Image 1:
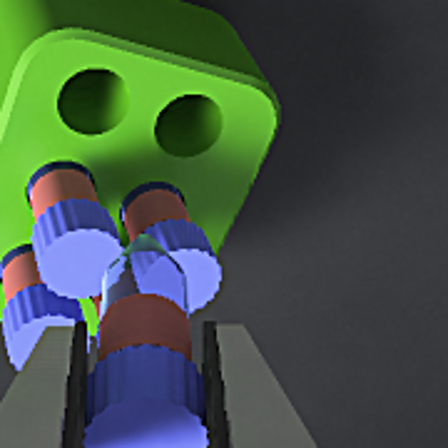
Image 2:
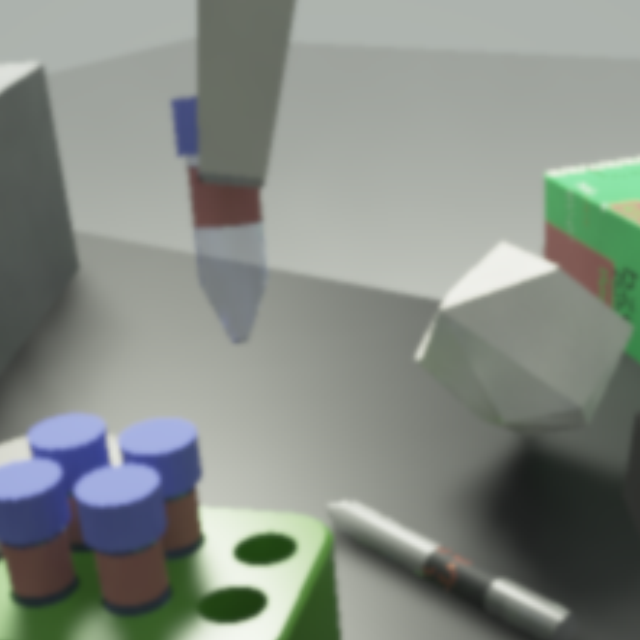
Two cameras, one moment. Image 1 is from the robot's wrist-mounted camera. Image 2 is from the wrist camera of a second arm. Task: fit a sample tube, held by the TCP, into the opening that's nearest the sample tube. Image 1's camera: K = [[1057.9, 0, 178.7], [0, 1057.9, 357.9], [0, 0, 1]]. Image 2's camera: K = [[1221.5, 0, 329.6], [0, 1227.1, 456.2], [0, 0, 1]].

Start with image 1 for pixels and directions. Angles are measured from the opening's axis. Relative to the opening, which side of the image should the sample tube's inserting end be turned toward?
Left
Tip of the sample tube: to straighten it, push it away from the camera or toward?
Toward
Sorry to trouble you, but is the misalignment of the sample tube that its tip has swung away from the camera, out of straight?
Yes
